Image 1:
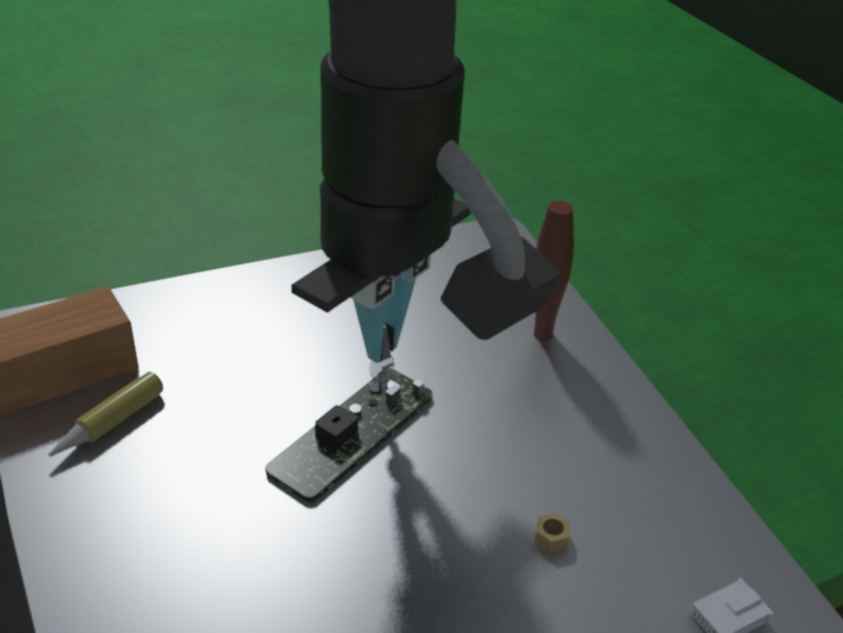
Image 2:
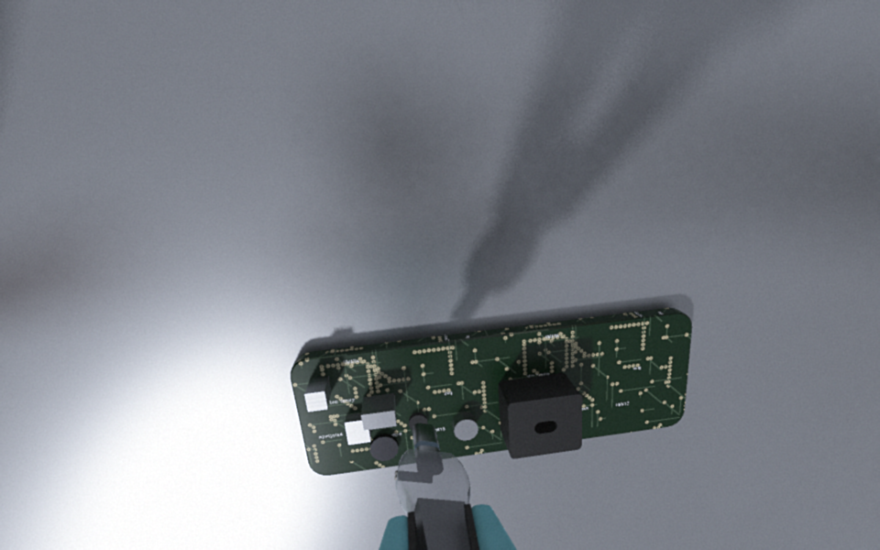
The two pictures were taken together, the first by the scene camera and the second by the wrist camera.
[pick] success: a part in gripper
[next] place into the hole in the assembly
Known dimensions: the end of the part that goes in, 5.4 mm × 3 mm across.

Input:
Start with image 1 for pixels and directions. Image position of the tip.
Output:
(383, 390)
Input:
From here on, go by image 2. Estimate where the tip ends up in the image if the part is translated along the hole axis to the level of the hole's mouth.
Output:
(422, 416)
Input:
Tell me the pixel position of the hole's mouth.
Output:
(545, 427)
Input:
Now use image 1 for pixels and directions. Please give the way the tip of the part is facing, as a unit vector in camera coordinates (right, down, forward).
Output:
[0.01, 0.77, 0.63]
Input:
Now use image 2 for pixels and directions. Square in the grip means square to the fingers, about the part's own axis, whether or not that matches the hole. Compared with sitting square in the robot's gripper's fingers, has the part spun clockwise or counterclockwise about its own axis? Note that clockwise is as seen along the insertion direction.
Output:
Clockwise
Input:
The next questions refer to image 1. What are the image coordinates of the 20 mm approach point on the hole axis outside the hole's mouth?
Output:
(335, 391)
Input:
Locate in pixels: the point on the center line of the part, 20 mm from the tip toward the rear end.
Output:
(381, 362)
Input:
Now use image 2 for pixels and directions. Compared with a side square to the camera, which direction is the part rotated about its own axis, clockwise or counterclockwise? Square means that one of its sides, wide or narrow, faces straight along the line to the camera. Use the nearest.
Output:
Clockwise
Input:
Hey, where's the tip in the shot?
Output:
(423, 429)
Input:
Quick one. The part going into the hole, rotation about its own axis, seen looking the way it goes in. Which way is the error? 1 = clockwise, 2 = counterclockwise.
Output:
1
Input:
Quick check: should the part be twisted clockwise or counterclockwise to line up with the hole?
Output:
counterclockwise
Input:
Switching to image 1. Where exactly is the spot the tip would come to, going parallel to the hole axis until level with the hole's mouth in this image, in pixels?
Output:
(383, 396)
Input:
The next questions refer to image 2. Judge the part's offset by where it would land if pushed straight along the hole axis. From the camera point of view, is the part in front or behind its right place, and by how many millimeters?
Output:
In front, 14.0 mm
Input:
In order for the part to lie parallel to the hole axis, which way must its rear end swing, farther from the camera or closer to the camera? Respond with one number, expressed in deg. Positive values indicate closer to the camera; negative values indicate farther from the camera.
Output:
+2
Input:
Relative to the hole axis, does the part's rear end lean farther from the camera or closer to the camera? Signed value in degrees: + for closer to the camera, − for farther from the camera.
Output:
-2
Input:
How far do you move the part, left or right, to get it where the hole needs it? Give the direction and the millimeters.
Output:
27.2 mm right
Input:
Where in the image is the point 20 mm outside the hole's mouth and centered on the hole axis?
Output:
(577, 485)
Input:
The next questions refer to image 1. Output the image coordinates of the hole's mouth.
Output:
(336, 419)
